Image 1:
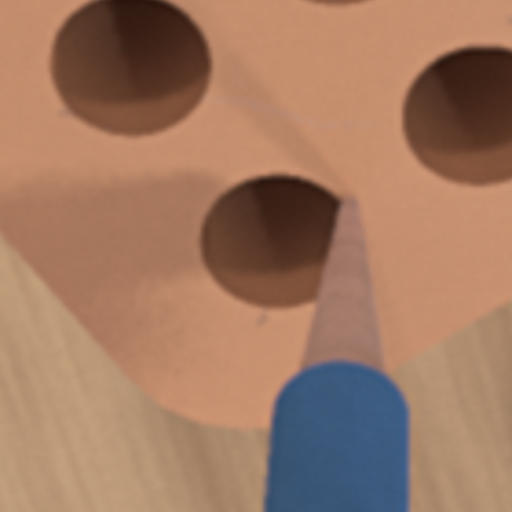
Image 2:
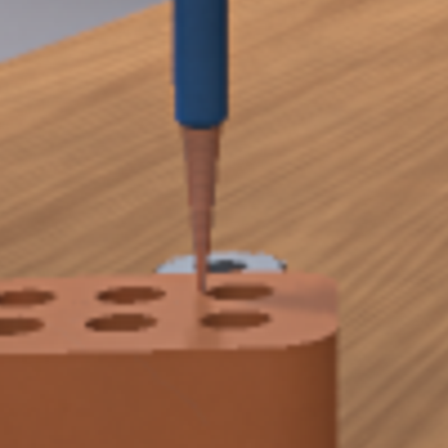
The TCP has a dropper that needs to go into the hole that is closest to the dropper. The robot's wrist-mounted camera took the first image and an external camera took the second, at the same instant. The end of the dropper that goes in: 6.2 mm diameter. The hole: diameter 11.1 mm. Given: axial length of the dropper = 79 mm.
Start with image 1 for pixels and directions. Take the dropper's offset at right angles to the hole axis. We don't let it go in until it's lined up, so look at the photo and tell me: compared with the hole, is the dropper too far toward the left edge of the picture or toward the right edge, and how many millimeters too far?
Toward the right edge, 5 mm
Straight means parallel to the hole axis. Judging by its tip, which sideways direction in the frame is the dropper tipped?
Right
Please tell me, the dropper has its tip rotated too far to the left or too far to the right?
Too far to the right.
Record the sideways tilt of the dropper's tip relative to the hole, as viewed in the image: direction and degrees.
Right, 2.8°
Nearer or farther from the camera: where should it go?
farther
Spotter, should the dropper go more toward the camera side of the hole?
No
